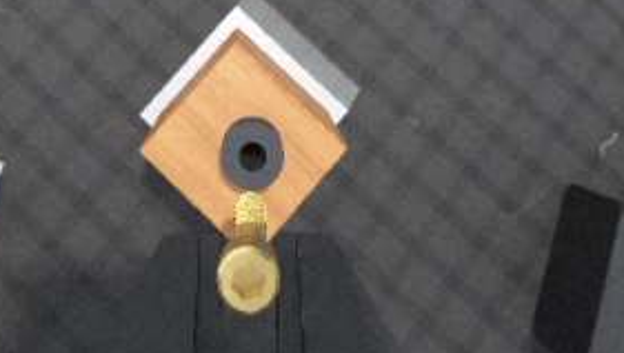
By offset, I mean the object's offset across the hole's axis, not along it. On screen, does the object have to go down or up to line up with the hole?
Up
